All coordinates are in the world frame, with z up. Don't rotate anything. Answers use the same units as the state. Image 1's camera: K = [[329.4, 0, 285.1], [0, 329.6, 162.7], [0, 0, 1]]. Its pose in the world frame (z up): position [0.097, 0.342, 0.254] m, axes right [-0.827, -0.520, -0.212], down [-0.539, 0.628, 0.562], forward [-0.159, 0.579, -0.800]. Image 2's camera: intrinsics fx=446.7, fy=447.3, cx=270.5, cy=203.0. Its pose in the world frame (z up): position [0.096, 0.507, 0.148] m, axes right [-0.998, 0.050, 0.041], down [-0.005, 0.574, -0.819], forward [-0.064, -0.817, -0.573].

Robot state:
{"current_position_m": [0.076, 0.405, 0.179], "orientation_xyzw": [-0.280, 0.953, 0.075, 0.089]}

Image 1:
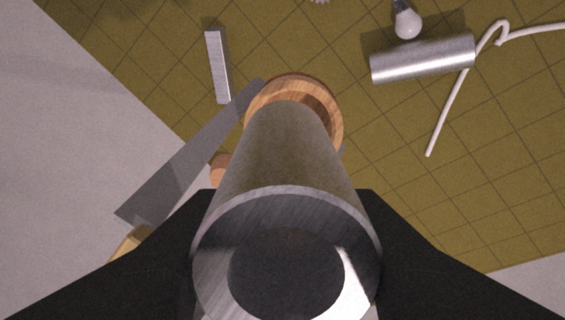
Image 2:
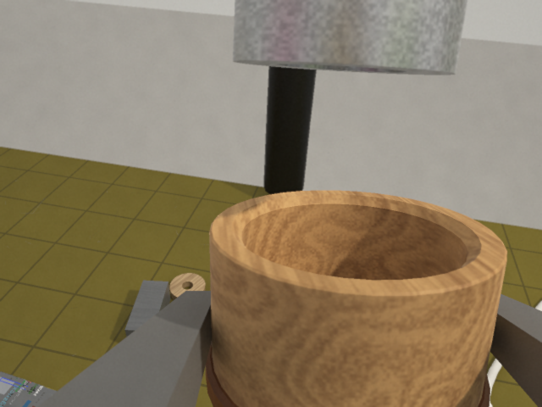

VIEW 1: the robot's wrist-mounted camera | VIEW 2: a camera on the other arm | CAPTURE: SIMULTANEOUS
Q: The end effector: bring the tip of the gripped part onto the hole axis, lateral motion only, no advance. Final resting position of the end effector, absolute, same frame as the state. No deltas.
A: [0.072, 0.405, 0.179]

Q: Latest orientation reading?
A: [-0.280, 0.953, 0.075, 0.089]

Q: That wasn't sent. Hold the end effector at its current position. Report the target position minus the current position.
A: [0.000, 0.000, 0.000]
